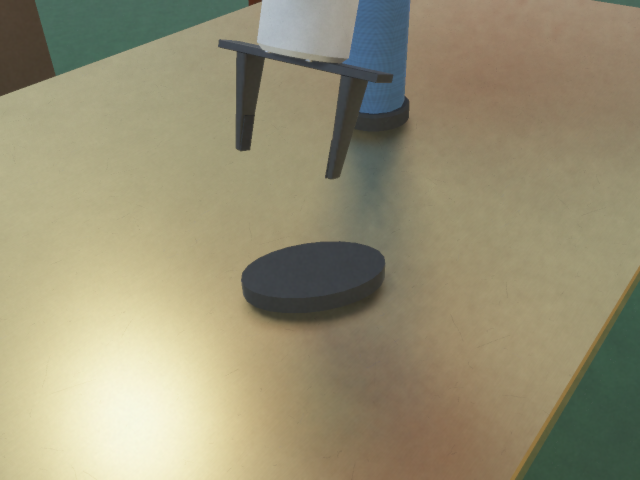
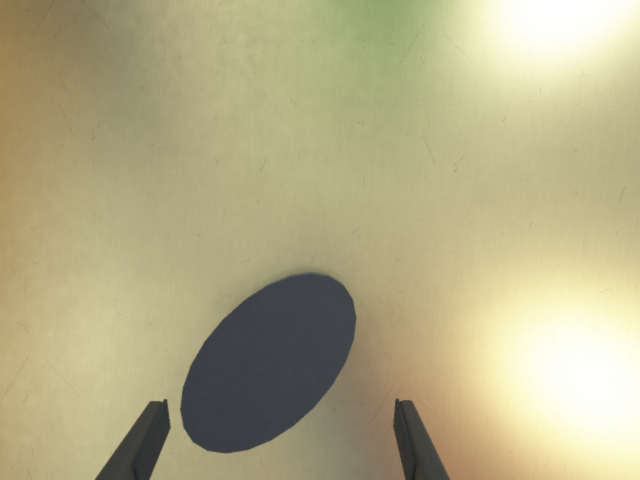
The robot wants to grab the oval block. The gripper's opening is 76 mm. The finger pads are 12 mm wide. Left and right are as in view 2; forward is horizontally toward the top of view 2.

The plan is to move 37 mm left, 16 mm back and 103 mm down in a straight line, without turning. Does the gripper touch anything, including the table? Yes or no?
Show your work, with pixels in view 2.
Path of the gripper's tip: (282, 412) to (230, 371)
Height above the table: 116 mm to 13 mm
After 106 mm, a finger hits the oval block at (299, 381).
Answer: Yes
